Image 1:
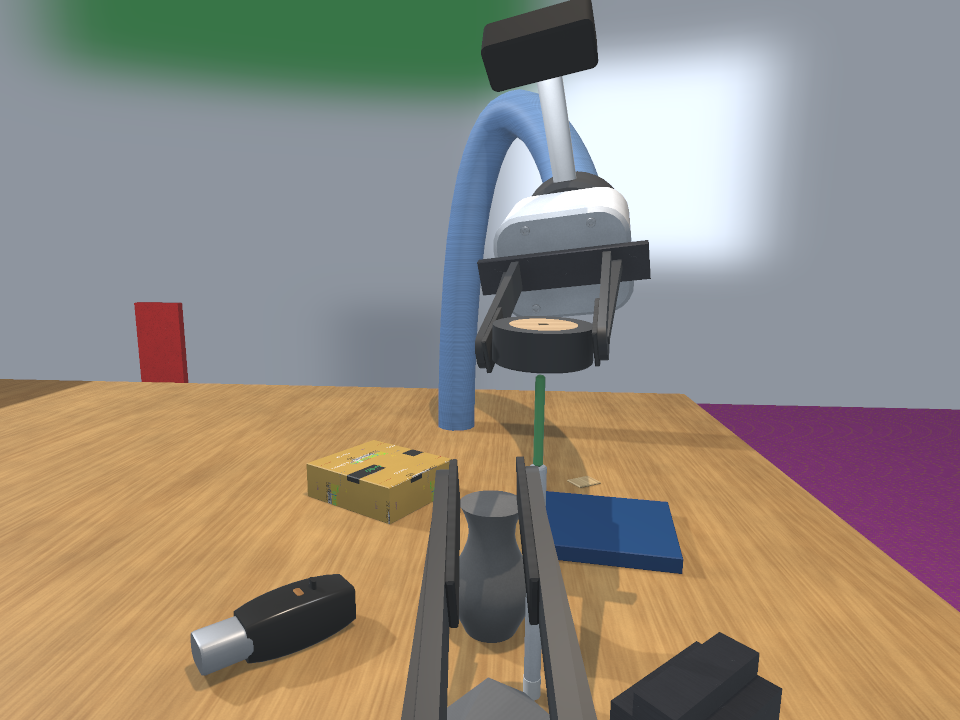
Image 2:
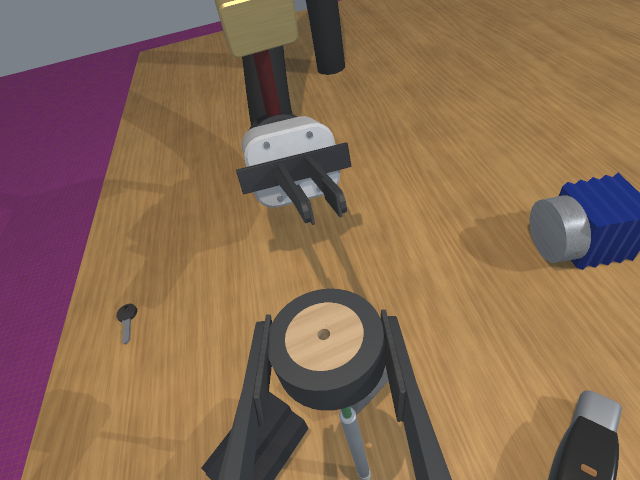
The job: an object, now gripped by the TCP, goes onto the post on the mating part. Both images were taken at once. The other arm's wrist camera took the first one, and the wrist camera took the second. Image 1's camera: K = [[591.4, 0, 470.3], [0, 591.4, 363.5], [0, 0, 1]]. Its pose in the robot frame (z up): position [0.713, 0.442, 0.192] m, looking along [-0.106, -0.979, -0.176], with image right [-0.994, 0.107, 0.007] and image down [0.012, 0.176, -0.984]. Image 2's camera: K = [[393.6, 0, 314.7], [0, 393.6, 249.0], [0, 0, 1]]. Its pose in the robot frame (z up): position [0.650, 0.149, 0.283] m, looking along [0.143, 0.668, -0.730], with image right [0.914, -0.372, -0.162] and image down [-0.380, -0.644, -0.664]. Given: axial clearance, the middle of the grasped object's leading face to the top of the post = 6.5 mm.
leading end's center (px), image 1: x=541, y=361
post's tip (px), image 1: x=540, y=375
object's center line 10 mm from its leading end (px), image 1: x=542, y=336
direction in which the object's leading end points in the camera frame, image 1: [-0.01, 0.97, 0.24]
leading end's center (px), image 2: x=330, y=357
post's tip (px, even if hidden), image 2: x=336, y=376
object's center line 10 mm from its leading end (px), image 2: x=326, y=342
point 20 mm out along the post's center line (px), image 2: x=329, y=350
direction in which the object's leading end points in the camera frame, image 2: [0.18, 0.71, 0.68]
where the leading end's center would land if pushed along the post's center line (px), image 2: x=333, y=365
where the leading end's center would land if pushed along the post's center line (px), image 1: x=541, y=377

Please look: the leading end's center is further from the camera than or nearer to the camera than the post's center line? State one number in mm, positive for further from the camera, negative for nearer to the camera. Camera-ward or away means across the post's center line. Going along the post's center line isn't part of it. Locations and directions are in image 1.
-4.7

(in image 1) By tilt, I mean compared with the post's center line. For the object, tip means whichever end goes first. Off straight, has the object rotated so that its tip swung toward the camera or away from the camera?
Away from the camera

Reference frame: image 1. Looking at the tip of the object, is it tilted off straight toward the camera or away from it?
Away

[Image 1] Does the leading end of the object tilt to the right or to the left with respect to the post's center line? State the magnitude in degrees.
left, 1°

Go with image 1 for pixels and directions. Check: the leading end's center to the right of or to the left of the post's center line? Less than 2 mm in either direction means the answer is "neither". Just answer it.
neither

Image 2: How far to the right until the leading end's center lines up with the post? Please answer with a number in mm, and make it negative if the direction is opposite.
0.1
